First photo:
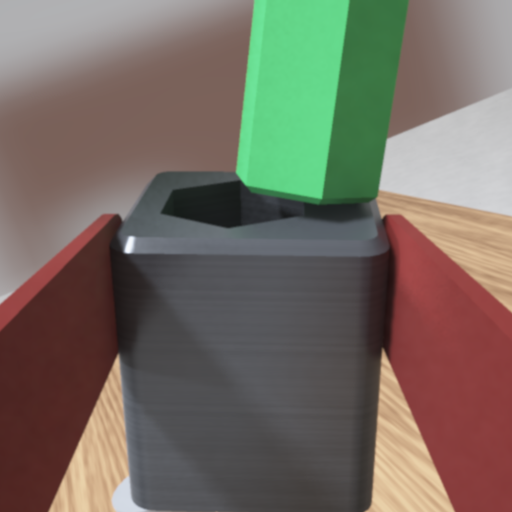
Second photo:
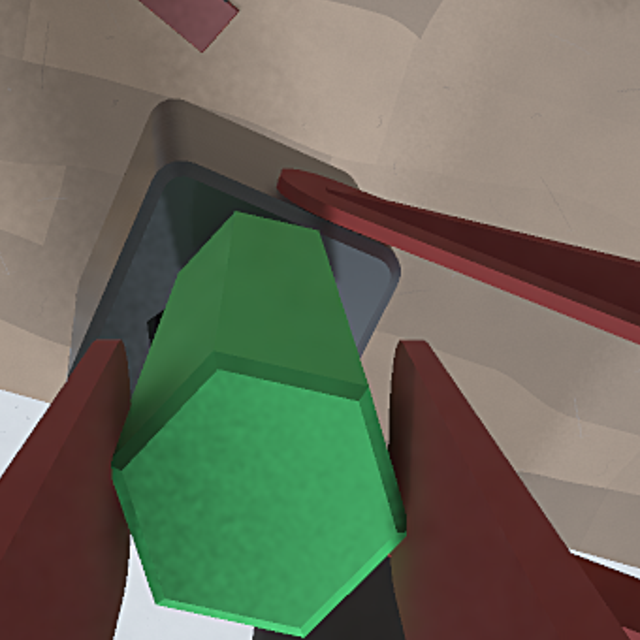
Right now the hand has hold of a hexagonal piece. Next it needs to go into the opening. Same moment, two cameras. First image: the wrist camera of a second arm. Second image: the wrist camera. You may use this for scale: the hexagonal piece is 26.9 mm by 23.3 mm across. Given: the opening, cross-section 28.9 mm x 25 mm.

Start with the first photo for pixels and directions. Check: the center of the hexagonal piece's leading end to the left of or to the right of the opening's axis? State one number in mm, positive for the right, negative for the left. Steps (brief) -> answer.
Tip at [303, 191], opening at [234, 202]
Gap along the axis ≈ 2.2 mm
Pushed straight in, it lands at [303, 202]
Its miss has a component of 68.8 px to the right
Scale that way ≈ 5.51 px/mm
Offset = 68.8 / 5.51 = 12.5 mm
=> 12.5

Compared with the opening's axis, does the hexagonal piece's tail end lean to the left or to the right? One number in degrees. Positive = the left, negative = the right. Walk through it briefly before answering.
Tip at [303, 191]
20 mm back along its center line: [319, 76]
If it were straight, that would be at [306, 77]
The difference has a component of 13.6 px to the right
At about 5.85 px/mm, that's 13.6 / 5.85 = 2.3 mm
Its tail end leans asin(2.3 / 20) = 7° that way, so its tip points to the left
=> -7

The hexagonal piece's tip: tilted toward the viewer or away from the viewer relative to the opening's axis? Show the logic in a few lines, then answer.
If it were straight, the hexagonal piece would be seen about 73° from end-on
It's seen about 81° from end-on
Its tail end leans 81 - 73 = 8° away from the viewer, so its tip points toward the viewer
=> toward

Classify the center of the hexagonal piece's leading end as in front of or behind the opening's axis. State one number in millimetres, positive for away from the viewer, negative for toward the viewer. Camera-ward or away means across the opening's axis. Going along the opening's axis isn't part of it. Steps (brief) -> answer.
The first photo: tip at [303, 191], opening at [234, 202]
The second photo: tip at [260, 291], opening at [227, 354]
Let g be the gap along the axis, d the offset away from the first photo's camera, and s the offset to the right in the first photo
s ≈ 12.5 mm
In the first photo it looks 1.8 mm out along the axis: 0.95 g + 0.3 d - 0.01 s = 1.8
In the second photo it looks 6.7 mm across the axis (right is positive): -0.86 d + 0.51 s = 6.7
Solving: g = 2.1 mm, d = -0.4 mm
=> -0.4

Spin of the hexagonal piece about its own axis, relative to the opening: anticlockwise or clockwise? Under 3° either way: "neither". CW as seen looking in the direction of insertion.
anticlockwise

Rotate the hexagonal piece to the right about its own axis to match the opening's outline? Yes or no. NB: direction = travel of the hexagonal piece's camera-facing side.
no
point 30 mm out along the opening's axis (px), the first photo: [231, 29]
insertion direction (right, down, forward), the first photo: [0.00, 0.92, 0.40]
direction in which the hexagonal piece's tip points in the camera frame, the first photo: [-0.11, 0.95, 0.28]
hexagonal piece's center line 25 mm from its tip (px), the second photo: [260, 318]
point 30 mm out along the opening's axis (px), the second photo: [239, 425]
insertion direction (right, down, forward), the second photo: [-0.07, -0.42, 0.91]
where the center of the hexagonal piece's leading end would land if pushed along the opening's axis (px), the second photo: [259, 287]

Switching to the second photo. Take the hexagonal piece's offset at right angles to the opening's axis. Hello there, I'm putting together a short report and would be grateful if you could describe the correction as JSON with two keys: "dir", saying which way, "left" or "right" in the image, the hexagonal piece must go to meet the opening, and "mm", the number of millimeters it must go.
{"dir": "left", "mm": 7.2}

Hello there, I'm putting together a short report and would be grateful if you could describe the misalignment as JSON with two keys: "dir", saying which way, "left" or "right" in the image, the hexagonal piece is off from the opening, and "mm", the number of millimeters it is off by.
{"dir": "right", "mm": 7.2}
